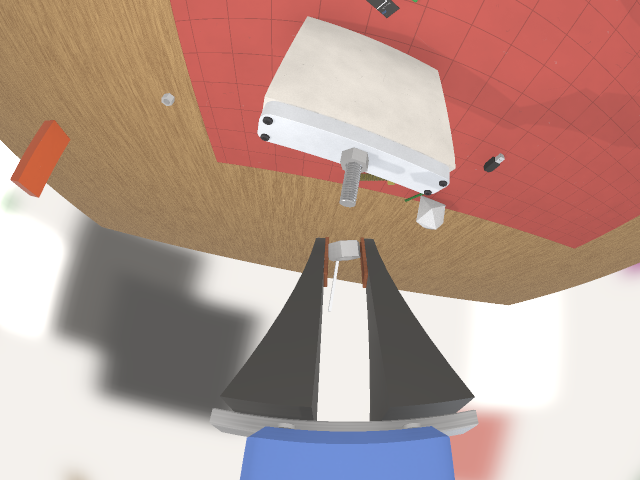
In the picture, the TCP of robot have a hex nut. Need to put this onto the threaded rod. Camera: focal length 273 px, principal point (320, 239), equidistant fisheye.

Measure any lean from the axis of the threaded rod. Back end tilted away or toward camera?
away
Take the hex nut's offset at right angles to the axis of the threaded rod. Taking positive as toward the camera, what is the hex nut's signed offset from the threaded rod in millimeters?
+3.3 mm
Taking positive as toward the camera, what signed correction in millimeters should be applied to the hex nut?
-3.3 mm
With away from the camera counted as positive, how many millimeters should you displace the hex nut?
3.3 mm
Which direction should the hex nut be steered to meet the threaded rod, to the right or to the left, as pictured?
It should be steered to the left.
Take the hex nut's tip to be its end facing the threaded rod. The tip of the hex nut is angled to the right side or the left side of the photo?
It is angled to the left side.
